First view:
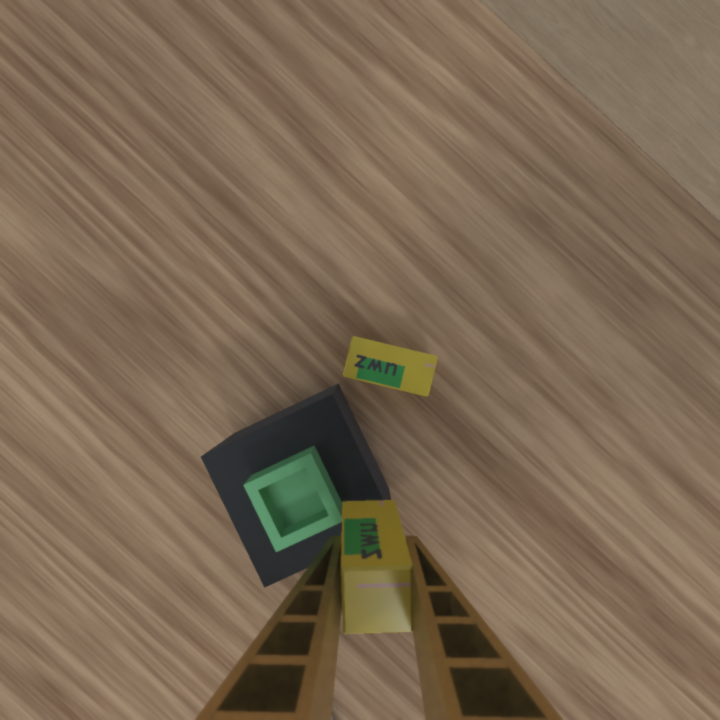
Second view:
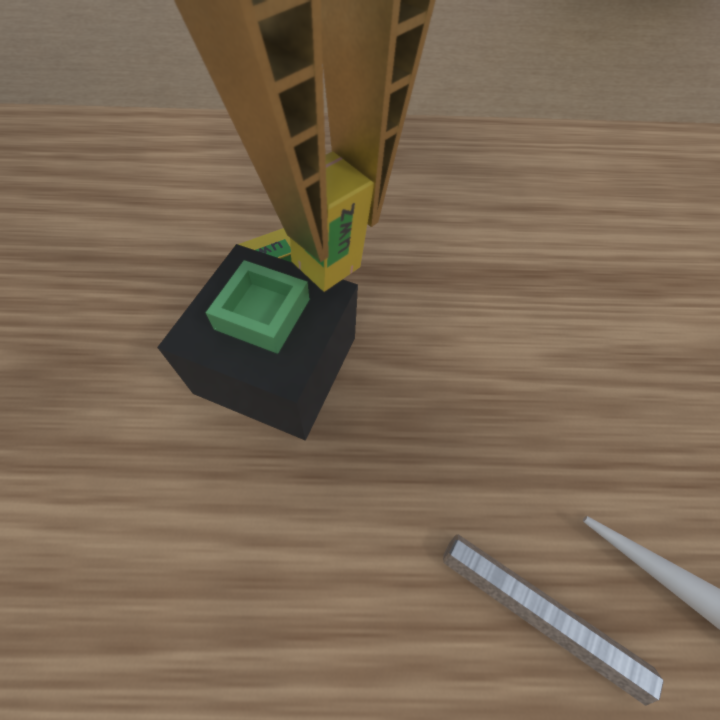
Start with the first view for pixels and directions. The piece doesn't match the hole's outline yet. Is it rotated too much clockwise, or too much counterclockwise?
It's rotated too much clockwise.
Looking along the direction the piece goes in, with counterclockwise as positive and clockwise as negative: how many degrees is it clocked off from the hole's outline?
-24°
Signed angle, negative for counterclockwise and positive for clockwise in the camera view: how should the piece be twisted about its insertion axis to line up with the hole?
-24°
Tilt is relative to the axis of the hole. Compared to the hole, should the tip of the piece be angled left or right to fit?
Right.
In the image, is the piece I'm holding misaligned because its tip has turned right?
No
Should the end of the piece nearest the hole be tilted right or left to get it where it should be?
right
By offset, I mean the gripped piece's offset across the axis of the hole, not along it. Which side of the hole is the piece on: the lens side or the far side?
the far side
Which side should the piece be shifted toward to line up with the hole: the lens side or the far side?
the lens side
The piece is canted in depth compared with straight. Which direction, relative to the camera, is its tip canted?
Toward the camera
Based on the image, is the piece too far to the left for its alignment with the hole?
No
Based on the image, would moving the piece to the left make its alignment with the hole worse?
No
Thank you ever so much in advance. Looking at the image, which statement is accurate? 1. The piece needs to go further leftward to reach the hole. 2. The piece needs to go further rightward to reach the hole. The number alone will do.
1
